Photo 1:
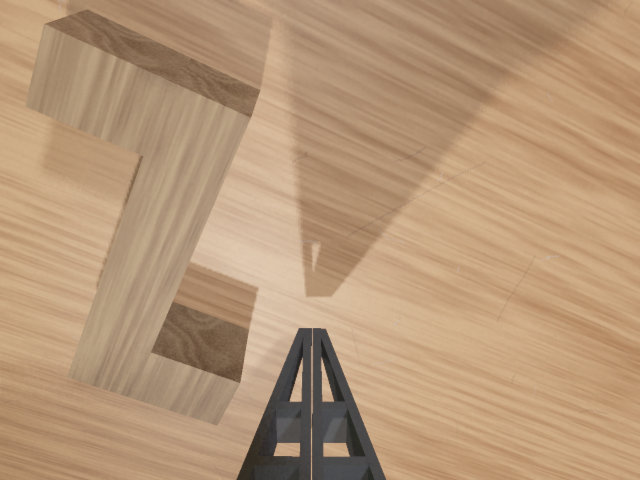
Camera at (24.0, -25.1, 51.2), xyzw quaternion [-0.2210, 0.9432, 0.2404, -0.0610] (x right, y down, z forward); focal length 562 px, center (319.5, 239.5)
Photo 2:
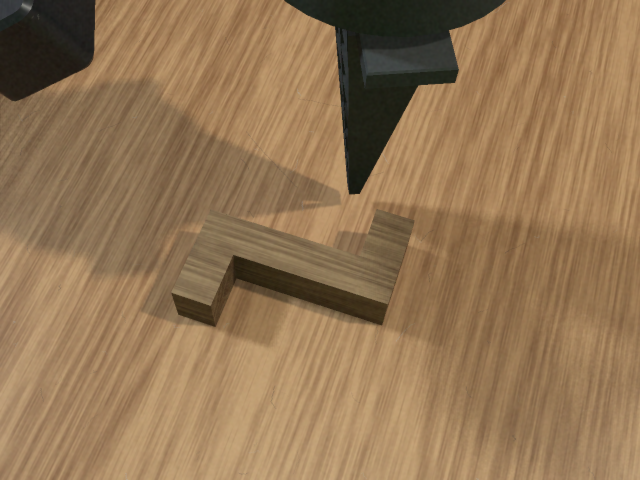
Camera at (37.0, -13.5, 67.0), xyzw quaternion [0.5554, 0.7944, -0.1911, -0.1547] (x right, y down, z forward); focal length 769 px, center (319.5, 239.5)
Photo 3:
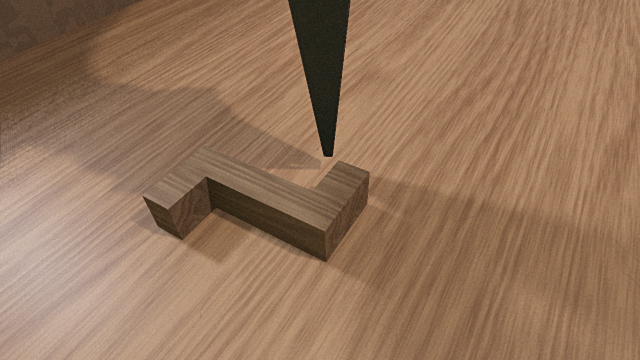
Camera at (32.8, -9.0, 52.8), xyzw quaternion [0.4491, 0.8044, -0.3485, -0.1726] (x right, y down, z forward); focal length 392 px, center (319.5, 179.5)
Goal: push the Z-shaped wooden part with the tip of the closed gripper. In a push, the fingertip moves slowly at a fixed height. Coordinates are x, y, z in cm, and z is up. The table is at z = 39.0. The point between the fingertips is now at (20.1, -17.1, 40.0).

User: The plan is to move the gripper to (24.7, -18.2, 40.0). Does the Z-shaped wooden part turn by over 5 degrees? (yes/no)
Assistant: no

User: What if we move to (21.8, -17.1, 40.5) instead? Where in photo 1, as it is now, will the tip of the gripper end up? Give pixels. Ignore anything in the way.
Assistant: (248, 324)

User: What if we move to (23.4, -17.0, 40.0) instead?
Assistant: (188, 289)
